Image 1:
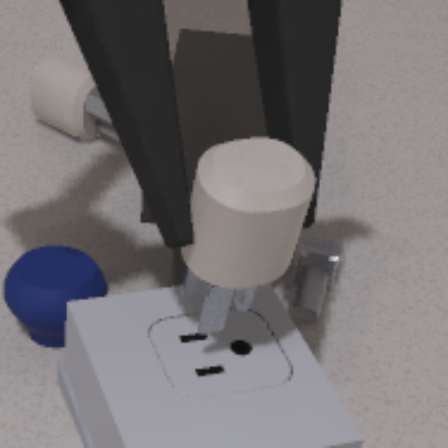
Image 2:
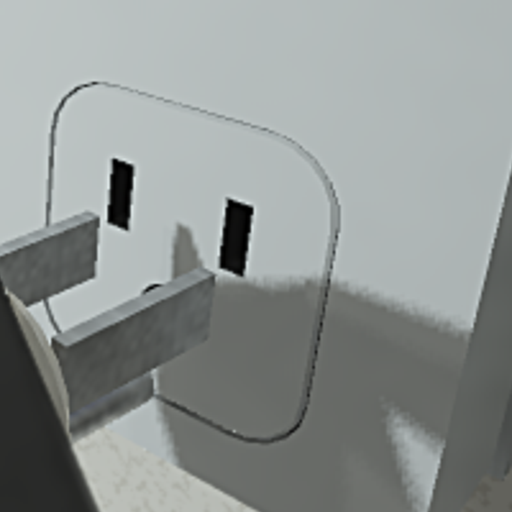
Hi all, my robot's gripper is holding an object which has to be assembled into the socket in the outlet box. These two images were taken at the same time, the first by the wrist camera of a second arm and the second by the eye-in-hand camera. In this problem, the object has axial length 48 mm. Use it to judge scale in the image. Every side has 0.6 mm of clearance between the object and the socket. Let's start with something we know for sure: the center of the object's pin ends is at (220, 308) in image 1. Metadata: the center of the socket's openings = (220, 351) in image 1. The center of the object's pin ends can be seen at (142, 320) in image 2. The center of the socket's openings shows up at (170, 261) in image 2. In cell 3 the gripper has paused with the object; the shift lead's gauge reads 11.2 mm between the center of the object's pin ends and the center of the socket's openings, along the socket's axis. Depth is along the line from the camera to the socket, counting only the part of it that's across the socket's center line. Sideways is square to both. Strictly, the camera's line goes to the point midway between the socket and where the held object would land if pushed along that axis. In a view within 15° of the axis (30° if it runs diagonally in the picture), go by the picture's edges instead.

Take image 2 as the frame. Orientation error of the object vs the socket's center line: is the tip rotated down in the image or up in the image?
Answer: down
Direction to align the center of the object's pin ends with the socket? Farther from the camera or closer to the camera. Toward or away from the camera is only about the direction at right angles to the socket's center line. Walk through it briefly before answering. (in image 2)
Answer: Image 2: tip at (142, 320), socket at (170, 261)
Image 1: tip at (220, 308), socket at (220, 351)
Let g be the gap along the axis, d the offset away from image 2's camera, and s the offset downward in image 2
s ≈ 2.9 mm
In image 2 it looks 5.2 mm out along the axis: 0.64 g + 0.77 d - 0.02 s = 5.2
In image 1 it looks 10.5 mm out along the axis: 0.74 g - 0.12 d + 0.66 s = 10.5
Solving: g = 11.2 mm, d = -2.5 mm
Answer: farther
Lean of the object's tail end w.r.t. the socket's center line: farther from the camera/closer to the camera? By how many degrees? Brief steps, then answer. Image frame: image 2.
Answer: Tip at (142, 320)
10 mm back along its center line: (63, 360)
If it were straight, that would be at (77, 369)
The difference has a component of 6.4 px farther from the camera
At about 8.07 px/mm, that's 6.4 / 8.07 = 0.8 mm
Its tail end leans asin(0.8 / 10) = 5° that way, so its tip points closer to the camera
Answer: farther, 5°
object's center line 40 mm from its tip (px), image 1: (252, 191)
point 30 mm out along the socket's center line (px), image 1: (237, 259)
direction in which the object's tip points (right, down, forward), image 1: [-0.12, 0.57, 0.81]
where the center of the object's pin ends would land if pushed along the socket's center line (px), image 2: (206, 274)
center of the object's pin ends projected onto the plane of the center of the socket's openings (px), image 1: (214, 341)
